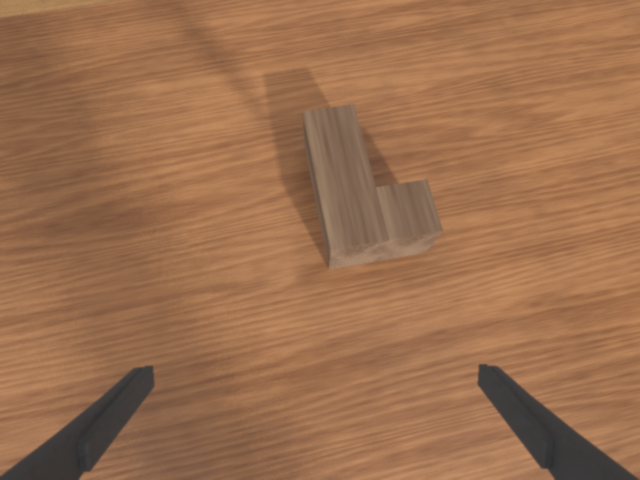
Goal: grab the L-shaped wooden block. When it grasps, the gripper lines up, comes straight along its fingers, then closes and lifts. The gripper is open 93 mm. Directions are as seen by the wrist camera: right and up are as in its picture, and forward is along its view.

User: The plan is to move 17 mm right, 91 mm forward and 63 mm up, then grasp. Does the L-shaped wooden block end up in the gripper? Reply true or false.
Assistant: true
